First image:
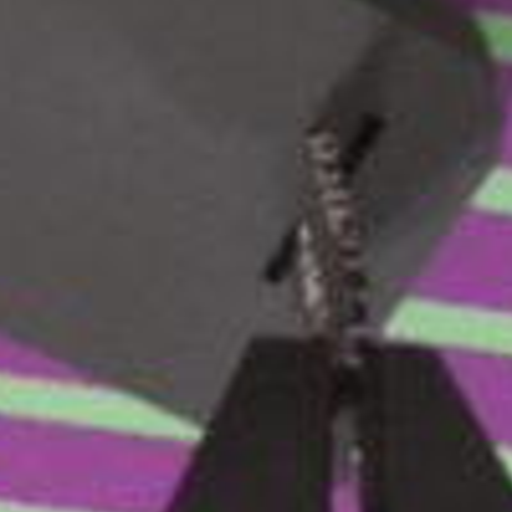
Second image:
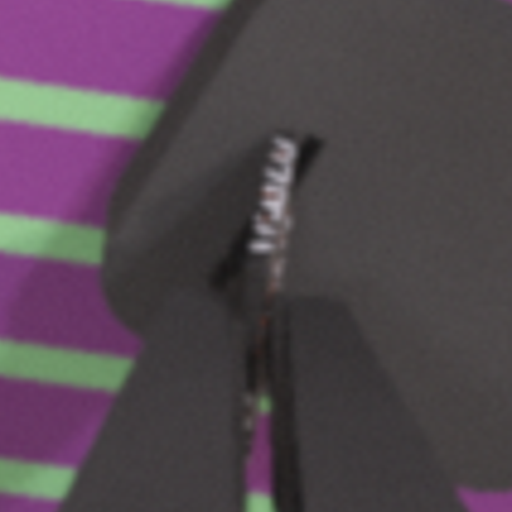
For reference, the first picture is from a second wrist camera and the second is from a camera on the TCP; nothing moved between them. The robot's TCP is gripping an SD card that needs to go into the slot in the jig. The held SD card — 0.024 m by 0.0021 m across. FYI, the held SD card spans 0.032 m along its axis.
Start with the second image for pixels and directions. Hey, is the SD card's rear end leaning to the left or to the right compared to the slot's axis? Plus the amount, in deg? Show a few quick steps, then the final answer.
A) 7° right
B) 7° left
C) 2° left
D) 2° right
Leading end at (279, 219)
30 mm back along its center line: (250, 355)
If it were straight, that would be at (287, 368)
The difference has a component of 36.2 px to the left
At about 9.54 px/mm, that's 36.2 / 9.54 = 3.8 mm
Its rear end leans asin(3.8 / 30) = 7° that way, so its leading end points to the right
=> B

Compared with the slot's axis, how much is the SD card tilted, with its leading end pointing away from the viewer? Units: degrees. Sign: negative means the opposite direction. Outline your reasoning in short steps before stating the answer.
Leading end at (279, 219)
30 mm back along its center line: (250, 355)
If it were straight, that would be at (287, 368)
The difference has a component of 12.5 px toward the viewer
At about 7.84 px/mm, that's 12.5 / 7.84 = 1.6 mm
Its rear end leans asin(1.6 / 30) = 3° that way, so its leading end points away from the viewer
=> 3

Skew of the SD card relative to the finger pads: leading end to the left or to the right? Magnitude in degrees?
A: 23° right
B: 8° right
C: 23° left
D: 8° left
B

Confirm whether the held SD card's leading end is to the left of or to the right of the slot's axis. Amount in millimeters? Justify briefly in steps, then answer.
Leading end at (279, 219), slot at (265, 215)
Gap along the axis ≈ 1.9 mm
Pushed straight in, it lands at (279, 211)
Its miss has a component of 13.9 px to the right
Scale that way ≈ 8.26 px/mm
Offset = 13.9 / 8.26 = 1.7 mm
=> 1.7 mm right

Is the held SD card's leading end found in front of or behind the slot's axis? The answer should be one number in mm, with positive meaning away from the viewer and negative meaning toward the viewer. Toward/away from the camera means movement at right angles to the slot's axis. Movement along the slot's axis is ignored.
-0.5

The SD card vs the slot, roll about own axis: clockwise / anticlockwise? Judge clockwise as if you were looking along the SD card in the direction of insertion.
Anticlockwise
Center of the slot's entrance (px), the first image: (322, 201)
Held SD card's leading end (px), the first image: (307, 214)
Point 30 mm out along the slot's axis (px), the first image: (324, 353)
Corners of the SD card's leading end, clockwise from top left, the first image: (305, 121), (324, 121), (309, 303), (291, 303)
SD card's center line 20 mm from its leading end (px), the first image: (332, 320)
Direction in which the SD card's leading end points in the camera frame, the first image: [-0.11, -0.44, 0.89]
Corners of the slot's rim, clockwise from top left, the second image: (307, 134), (325, 143), (224, 292), (207, 284)
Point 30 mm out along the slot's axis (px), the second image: (271, 362)
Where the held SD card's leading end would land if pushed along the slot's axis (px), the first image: (307, 206)

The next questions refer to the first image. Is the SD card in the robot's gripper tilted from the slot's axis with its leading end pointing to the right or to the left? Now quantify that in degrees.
7° left
